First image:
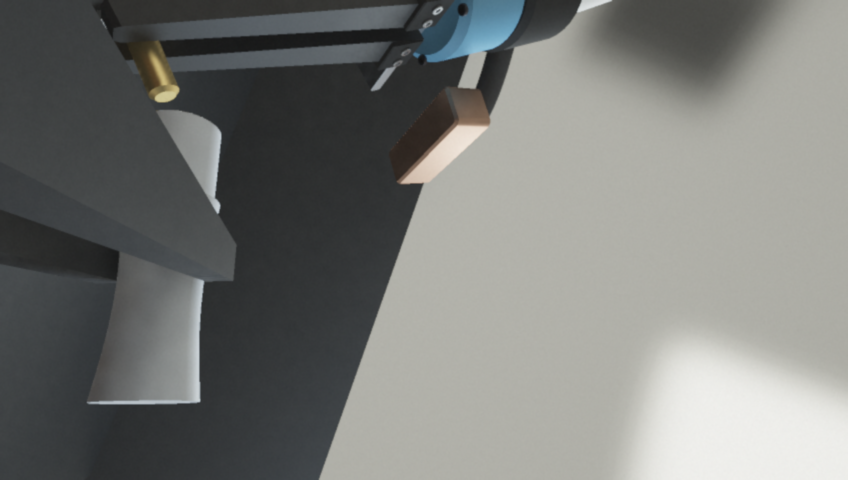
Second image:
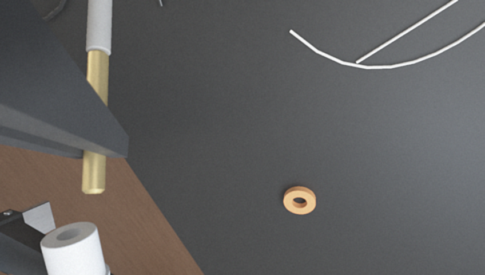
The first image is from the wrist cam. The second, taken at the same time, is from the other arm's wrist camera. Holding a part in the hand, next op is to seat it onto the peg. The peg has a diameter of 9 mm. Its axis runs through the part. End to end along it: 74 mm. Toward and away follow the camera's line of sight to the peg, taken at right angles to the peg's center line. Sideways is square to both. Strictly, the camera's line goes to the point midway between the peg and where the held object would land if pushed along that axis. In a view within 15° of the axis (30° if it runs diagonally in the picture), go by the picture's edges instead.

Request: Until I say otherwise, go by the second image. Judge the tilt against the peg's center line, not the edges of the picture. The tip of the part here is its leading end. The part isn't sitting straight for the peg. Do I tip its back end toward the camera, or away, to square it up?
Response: Toward
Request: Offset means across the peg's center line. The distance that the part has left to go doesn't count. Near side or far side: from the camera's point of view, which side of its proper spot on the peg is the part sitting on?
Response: Far side
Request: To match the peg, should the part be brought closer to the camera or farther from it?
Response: Closer
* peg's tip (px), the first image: (165, 96)
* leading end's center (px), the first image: (181, 129)
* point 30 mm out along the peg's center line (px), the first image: (202, 185)
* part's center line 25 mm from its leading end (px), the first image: (170, 211)
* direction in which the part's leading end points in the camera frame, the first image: [-0.02, -0.95, 0.31]
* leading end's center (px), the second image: (69, 234)
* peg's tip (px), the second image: (93, 193)
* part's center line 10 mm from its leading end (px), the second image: (74, 255)
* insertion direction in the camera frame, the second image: [-0.07, -0.97, 0.22]
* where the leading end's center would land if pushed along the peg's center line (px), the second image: (71, 195)
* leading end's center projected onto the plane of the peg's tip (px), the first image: (160, 78)
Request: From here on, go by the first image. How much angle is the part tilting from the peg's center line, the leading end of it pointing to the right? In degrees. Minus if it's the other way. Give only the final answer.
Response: 25
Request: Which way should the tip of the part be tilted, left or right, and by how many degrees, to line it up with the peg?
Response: Left, 25 degrees
